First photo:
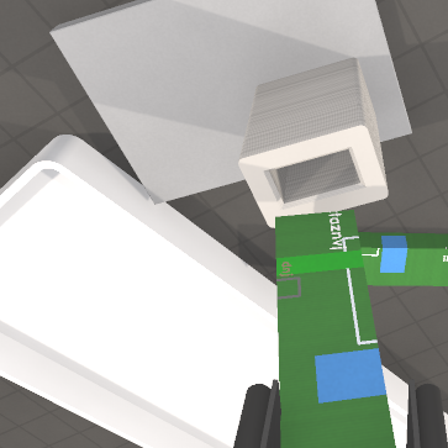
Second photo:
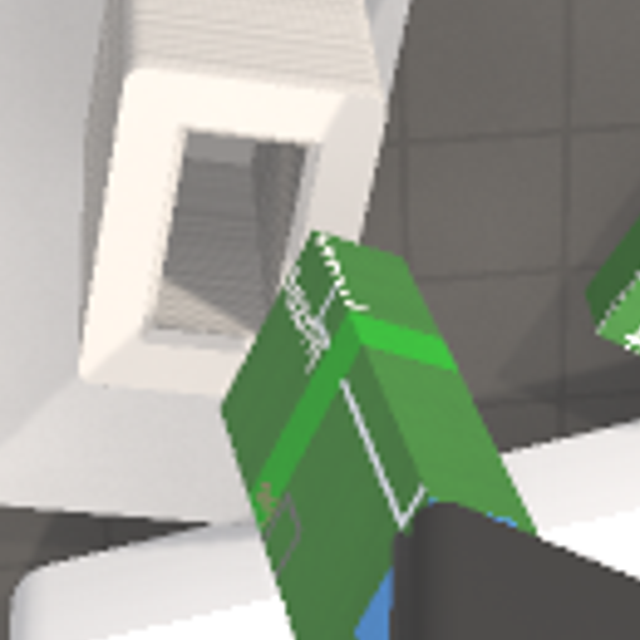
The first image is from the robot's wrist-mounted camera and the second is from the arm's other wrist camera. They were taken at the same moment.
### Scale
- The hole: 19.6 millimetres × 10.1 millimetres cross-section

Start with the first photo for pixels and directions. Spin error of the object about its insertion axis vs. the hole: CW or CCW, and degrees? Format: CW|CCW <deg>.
CW 16.0

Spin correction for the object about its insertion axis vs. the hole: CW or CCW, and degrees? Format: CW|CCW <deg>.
CCW 16.0

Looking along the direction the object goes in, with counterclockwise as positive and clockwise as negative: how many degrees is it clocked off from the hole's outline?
-16.0°

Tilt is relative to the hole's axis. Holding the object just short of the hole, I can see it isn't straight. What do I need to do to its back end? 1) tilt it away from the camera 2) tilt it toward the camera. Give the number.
2

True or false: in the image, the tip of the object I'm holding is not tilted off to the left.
False

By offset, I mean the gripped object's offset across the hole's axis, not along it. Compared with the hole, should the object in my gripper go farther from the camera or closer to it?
It should go closer to the camera.

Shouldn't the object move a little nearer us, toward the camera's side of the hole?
Yes
